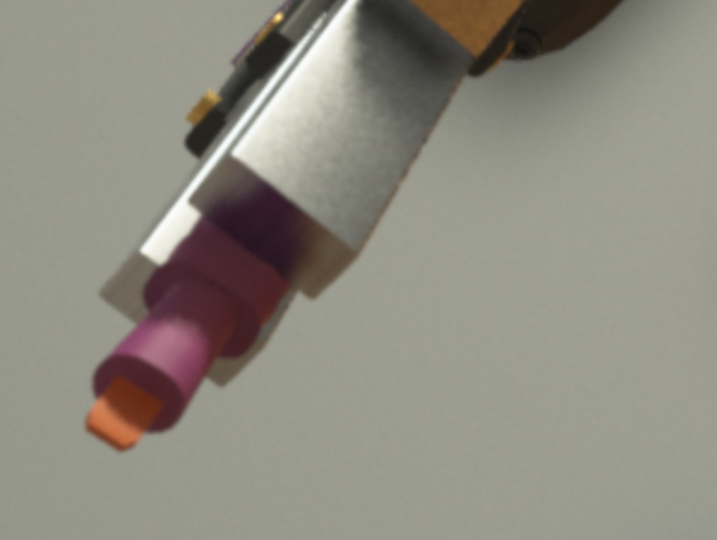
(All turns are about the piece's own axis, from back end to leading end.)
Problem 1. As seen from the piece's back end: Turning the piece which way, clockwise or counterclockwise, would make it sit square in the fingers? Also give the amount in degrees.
Counterclockwise, 7.8 deg
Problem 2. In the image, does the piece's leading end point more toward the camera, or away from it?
Toward
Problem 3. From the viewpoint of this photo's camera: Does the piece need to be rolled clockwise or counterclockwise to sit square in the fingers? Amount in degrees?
Clockwise, 7.8 deg
